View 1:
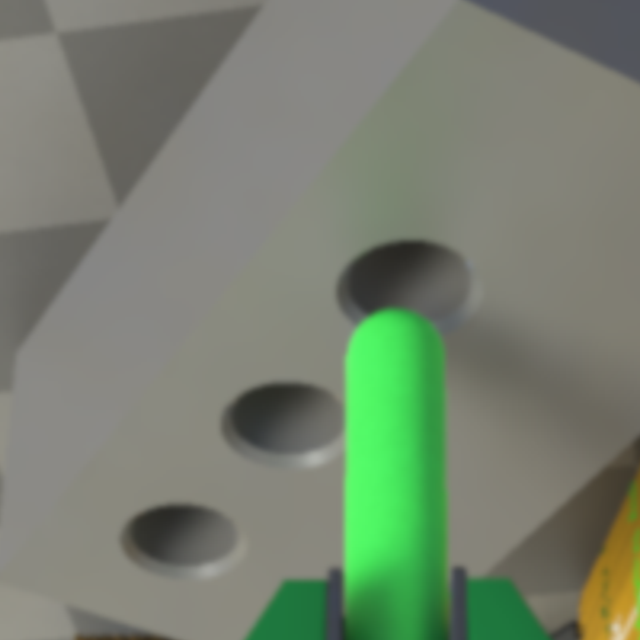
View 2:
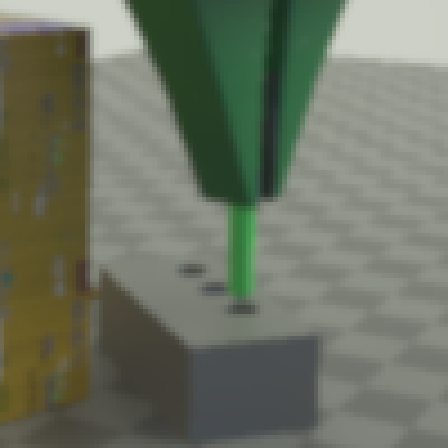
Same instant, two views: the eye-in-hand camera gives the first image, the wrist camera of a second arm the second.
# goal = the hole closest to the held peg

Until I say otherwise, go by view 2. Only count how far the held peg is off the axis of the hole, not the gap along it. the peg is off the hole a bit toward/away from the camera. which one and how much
away, 1.0 mm

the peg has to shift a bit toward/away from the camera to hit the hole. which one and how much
toward, 1.0 mm
